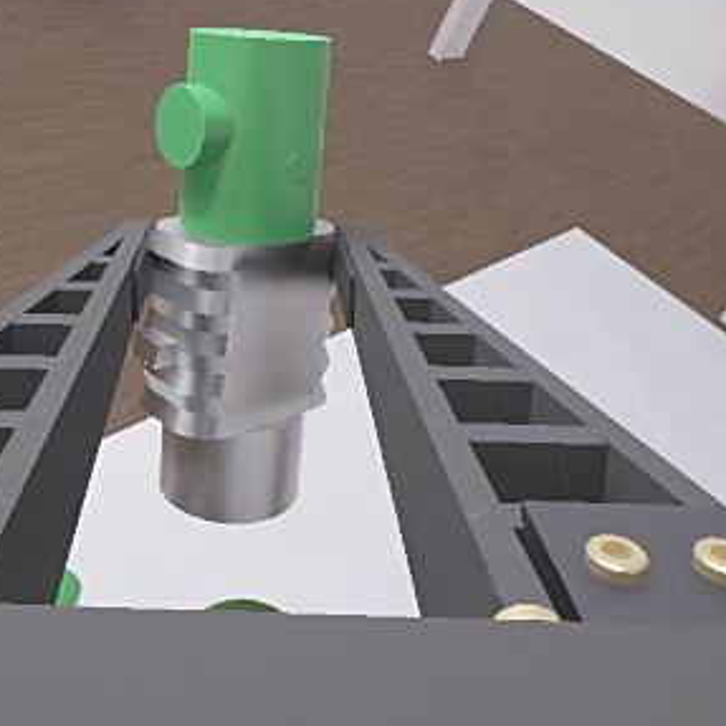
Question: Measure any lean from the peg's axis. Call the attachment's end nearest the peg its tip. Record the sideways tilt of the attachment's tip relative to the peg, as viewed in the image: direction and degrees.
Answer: Left, 3°
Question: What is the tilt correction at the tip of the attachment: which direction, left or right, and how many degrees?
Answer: Right, 3°
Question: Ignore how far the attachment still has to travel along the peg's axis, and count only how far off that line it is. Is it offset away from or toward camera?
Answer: Away
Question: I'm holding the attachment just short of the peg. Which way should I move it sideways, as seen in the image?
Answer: Right.
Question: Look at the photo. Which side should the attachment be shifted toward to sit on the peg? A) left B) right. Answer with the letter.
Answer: B
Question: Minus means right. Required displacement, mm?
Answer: -3.5 mm
